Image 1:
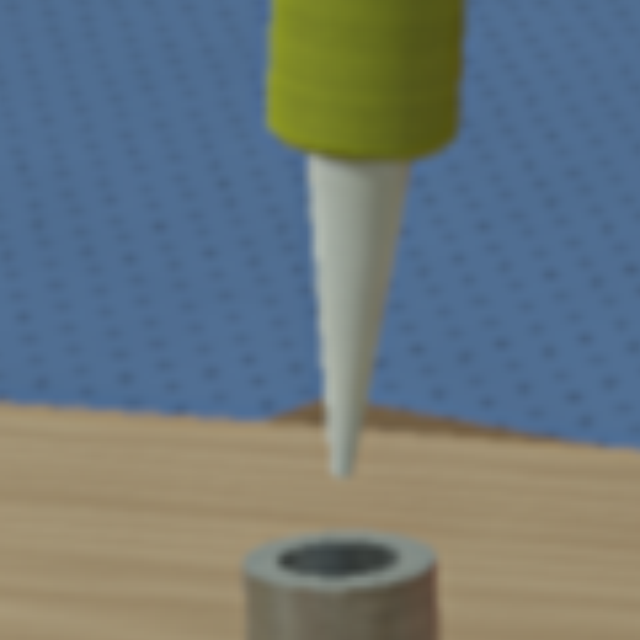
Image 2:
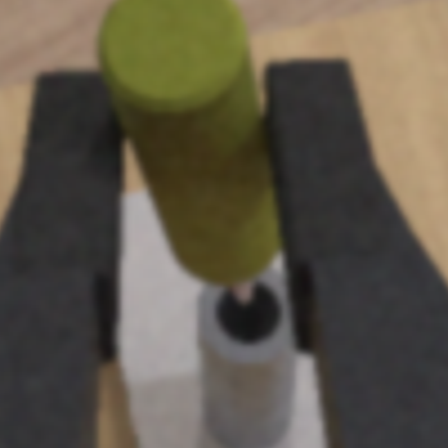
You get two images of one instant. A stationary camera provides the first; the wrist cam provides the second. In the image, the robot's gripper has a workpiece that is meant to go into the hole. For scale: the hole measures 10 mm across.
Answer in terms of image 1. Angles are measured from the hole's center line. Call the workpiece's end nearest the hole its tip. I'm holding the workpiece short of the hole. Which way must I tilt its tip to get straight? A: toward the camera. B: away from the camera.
A

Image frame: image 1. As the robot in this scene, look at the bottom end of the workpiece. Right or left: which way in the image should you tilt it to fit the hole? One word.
right

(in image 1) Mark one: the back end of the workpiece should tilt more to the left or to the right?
left

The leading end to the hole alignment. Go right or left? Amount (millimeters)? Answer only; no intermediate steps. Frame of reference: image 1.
Left, 0.5 mm

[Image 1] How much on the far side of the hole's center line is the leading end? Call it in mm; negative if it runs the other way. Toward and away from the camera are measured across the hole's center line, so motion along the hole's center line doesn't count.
-0.4
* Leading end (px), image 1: (342, 473)
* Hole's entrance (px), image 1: (339, 559)
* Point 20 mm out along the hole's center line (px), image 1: (329, 316)
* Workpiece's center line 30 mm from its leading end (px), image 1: (363, 112)
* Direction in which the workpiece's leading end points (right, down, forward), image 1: [-0.05, 0.99, 0.12]
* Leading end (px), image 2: (244, 295)
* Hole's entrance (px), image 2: (248, 311)
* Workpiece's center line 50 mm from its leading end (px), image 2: (207, 167)
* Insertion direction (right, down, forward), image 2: [0.05, 0.59, 0.81]
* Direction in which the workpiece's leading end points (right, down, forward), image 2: [0.14, 0.54, 0.83]
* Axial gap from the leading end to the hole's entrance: 7.2 mm
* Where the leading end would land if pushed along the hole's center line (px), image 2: (244, 312)
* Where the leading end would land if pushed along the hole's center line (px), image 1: (345, 560)
